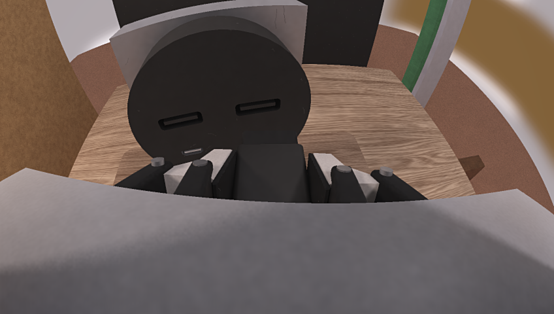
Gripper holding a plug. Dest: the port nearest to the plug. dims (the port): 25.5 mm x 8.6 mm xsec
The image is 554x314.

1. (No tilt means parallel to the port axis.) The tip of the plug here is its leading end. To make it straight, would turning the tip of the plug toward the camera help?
Yes
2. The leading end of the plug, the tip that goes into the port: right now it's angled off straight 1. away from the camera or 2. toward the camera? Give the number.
1
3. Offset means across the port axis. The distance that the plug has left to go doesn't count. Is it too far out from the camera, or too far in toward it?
Too far in toward the camera, 2.3 mm.
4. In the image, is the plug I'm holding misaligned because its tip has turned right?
Yes
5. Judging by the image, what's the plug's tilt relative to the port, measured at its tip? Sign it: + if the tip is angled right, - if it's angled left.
11°
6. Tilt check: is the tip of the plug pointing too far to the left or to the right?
right
